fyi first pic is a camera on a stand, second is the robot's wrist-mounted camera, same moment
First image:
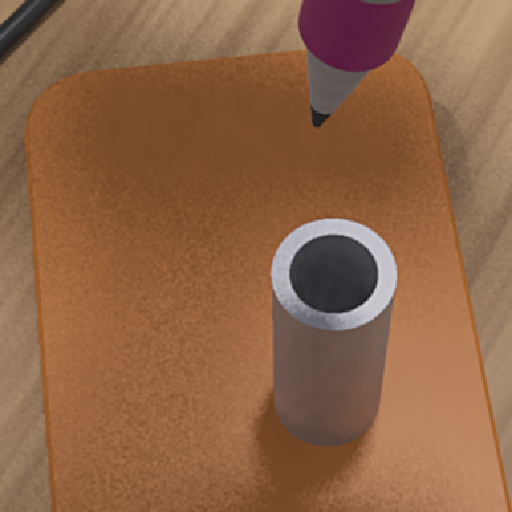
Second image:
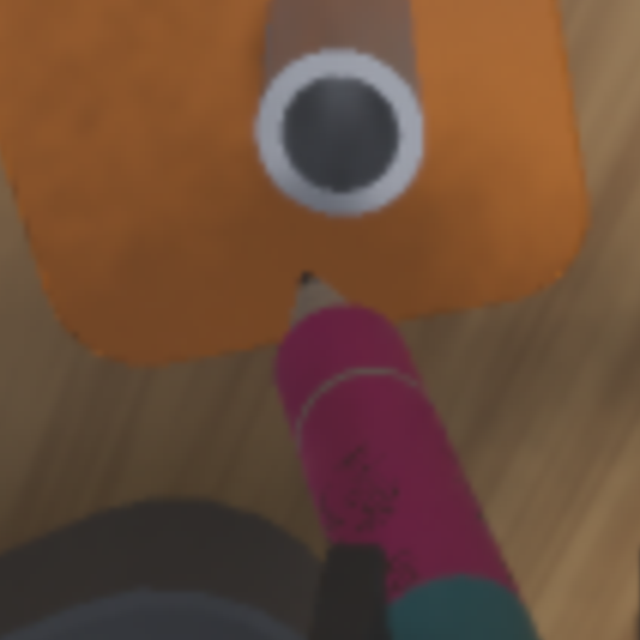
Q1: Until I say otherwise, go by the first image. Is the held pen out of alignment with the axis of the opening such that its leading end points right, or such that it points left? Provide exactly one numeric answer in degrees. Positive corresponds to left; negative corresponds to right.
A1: 9

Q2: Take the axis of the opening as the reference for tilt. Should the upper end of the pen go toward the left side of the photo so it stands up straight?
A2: Yes

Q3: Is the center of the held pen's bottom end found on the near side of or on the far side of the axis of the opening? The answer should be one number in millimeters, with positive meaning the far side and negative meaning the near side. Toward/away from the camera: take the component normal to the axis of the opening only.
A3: -0.2
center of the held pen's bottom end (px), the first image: (316, 123)
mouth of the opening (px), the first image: (334, 273)
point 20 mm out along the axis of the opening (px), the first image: (338, 196)
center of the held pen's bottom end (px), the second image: (306, 278)
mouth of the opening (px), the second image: (340, 134)
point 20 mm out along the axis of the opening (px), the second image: (340, 207)
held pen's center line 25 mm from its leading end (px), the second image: (357, 406)
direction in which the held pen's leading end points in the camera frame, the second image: [-0.26, -0.56, 0.78]
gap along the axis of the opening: 35.9 mm
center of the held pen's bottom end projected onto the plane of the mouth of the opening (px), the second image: (311, 136)
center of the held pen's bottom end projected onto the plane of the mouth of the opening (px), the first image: (312, 273)
